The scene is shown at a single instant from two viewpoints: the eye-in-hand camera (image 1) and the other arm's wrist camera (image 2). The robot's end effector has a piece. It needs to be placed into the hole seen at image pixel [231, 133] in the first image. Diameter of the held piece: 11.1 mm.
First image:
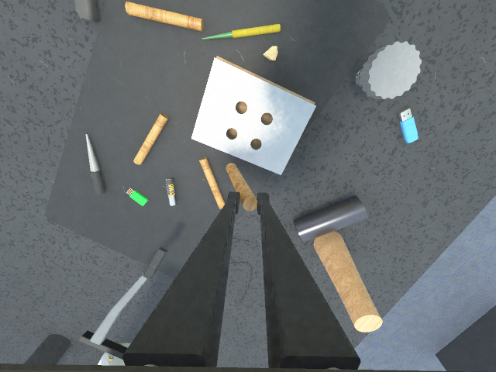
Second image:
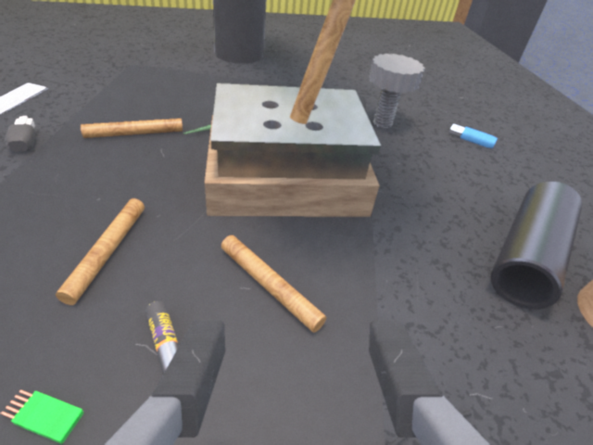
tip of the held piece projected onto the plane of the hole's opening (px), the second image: [295, 149]
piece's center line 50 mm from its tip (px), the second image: [331, 34]
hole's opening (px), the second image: [272, 124]
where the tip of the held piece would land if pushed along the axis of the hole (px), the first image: [233, 162]

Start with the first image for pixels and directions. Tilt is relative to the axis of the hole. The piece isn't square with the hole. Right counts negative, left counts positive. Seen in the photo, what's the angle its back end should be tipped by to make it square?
16°
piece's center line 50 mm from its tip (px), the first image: [241, 186]
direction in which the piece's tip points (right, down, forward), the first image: [-0.26, -0.40, 0.88]
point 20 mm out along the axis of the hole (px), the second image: [274, 97]
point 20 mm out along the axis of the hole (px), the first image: [229, 137]
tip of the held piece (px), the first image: [231, 168]
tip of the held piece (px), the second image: [298, 119]

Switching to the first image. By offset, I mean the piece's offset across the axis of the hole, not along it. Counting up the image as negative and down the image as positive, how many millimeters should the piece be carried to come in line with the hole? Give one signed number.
-32 mm

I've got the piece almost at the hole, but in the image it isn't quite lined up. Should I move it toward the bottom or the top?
top
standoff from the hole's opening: 21 mm

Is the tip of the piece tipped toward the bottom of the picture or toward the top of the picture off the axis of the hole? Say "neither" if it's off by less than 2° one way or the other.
neither
